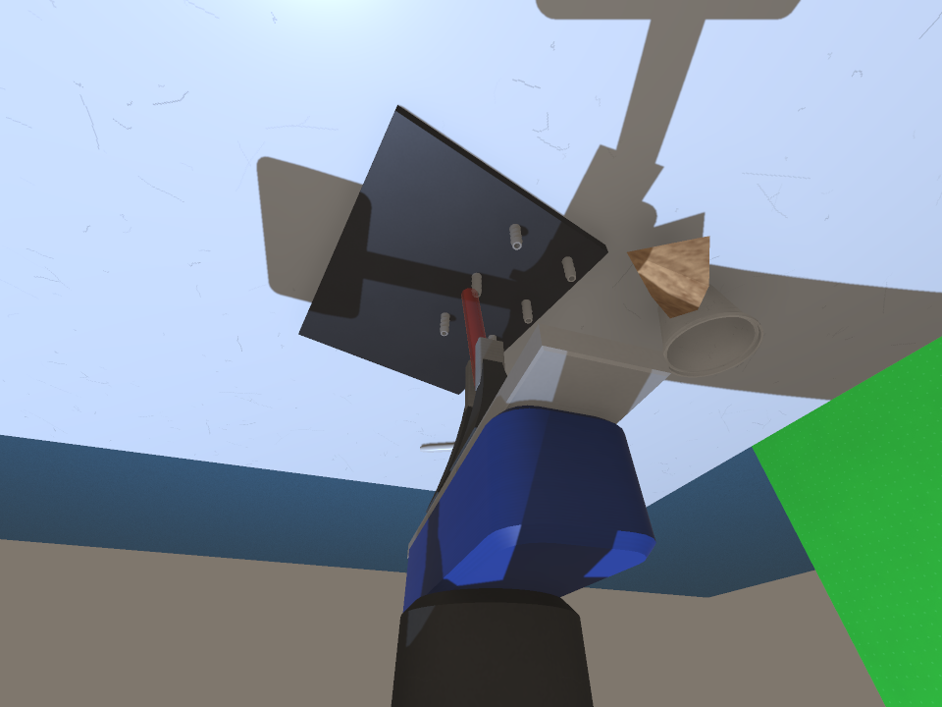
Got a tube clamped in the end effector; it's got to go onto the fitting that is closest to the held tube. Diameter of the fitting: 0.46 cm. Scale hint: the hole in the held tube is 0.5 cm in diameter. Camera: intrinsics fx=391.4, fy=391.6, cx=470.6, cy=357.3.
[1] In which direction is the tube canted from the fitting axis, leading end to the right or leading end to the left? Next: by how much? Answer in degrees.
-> left, 7°

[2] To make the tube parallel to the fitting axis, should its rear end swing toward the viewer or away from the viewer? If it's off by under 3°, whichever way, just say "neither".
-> neither

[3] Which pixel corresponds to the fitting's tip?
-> [476, 294]

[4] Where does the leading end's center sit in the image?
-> [469, 294]

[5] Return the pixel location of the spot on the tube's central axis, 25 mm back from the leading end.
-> [475, 333]

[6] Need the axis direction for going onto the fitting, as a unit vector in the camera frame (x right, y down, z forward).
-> [0.01, -0.75, 0.66]

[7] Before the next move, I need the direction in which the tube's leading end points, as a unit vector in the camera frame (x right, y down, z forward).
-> [-0.11, -0.73, 0.67]

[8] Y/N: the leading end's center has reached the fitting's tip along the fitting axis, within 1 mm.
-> yes

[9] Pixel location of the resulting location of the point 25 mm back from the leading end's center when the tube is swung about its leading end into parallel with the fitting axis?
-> [468, 334]

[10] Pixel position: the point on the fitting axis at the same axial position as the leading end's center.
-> [476, 295]

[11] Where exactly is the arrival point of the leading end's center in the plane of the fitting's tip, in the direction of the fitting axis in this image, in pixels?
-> [469, 293]
